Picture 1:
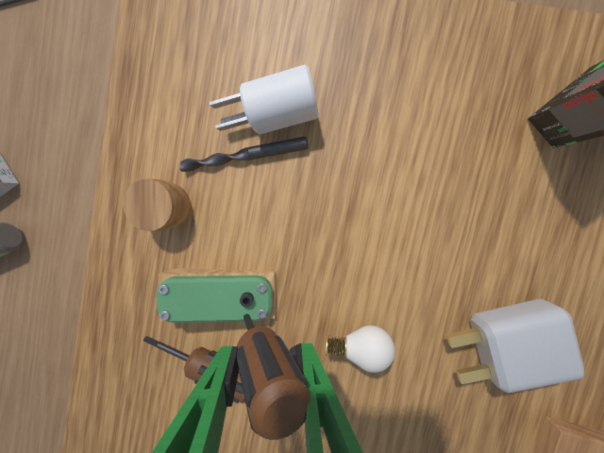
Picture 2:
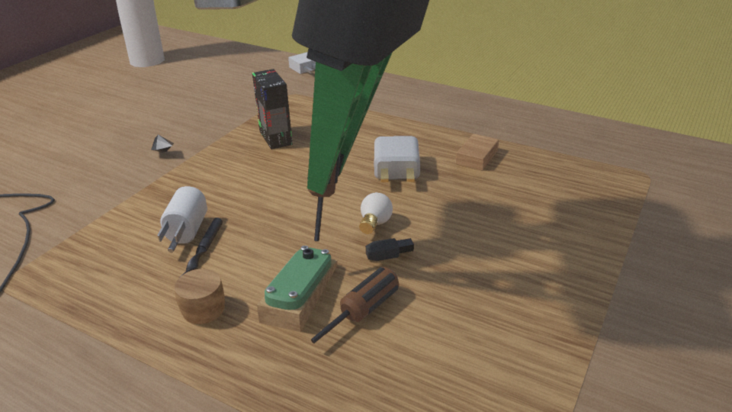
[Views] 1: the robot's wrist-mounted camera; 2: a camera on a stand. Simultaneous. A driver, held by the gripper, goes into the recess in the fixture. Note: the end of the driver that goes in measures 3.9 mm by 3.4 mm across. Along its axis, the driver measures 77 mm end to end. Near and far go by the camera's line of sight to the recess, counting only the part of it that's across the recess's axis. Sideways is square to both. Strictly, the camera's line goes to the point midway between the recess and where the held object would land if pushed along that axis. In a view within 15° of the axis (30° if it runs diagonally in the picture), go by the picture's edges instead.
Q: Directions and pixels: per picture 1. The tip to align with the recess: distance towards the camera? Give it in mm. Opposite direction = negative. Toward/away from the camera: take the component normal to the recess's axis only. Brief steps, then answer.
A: Picture 1: tip at (246, 316), recess at (246, 300)
Picture 2: tip at (316, 241), recess at (308, 251)
Let g be the gap along the axis, d the offset away from picture 1's camera, and s the offset to the right in picture 1
s ≈ 3.4 mm
In picture 1 it looks 7.6 mm out along the axis: 0.36 g + 0.93 d - 0.03 s = 7.6
In picture 2 it looks 6.8 mm out along the axis: 0.86 g - 0.35 d + 0.36 s = 6.8
Solving: g = 8.5 mm, d = 5.0 mm
=> 5.0
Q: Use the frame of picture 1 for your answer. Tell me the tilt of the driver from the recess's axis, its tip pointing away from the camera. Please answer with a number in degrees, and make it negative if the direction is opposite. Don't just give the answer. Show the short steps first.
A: Tip at (246, 316)
50 mm back along its center line: (265, 366)
If it were straight, that would be at (227, 370)
The difference has a component of 13.1 px towards the camera
At about 2.56 px/mm, that's 13.1 / 2.56 = 5.1 mm
Its tail end leans asin(5.1 / 50) = 6° that way, so its tip points away from the camera
=> 6
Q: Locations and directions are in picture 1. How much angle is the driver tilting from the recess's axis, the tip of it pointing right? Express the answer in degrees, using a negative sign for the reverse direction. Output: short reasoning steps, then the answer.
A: Tip at (246, 316)
50 mm back along its center line: (265, 366)
If it were straight, that would be at (227, 370)
The difference has a component of 34.2 px right
At about 2.64 px/mm, that's 34.2 / 2.64 = 13.0 mm
Its tail end leans asin(13.0 / 50) = 15° that way, so its tip points left
=> -15
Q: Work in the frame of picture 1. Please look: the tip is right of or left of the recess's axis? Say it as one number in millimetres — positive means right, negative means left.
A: 3.4
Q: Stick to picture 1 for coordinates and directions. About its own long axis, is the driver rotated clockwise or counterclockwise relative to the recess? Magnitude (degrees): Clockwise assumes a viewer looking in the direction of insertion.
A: Hard to tell from this view: probably between 28° clockwise and 8° counterclockwise. I'd look again from closer, or from another side.
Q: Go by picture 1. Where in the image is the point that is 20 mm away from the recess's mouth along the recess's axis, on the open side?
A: (240, 314)
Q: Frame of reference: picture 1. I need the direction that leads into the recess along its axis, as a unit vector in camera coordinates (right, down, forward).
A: [-0.05, -0.08, 1.00]
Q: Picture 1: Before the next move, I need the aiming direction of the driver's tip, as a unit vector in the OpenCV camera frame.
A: [-0.33, -0.08, 0.94]
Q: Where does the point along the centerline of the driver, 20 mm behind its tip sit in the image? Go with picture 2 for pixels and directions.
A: (319, 213)
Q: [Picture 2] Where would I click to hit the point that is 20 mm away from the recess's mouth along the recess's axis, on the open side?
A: (307, 225)
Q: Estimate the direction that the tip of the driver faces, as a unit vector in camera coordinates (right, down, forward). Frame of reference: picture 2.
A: [-0.11, 0.98, 0.18]
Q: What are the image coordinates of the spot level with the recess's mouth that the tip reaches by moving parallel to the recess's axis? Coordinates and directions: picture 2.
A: (316, 251)
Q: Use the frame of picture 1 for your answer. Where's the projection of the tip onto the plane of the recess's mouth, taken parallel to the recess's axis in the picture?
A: (248, 310)
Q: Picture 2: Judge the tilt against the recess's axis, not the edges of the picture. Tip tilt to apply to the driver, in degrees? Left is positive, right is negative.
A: -6°
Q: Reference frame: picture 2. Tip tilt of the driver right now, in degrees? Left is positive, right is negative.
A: +6°
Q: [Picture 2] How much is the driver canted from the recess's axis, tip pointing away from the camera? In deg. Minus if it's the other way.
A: -15
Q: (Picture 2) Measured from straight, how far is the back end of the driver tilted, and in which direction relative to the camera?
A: 15°, away from the camera
